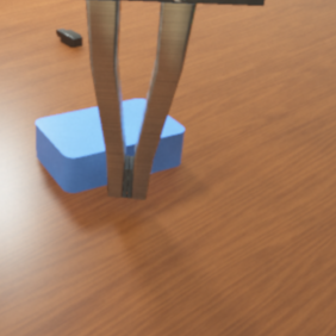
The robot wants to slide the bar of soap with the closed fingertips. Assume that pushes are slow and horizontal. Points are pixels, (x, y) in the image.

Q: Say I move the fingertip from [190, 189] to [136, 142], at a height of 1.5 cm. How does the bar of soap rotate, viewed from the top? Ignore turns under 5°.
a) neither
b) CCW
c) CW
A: b
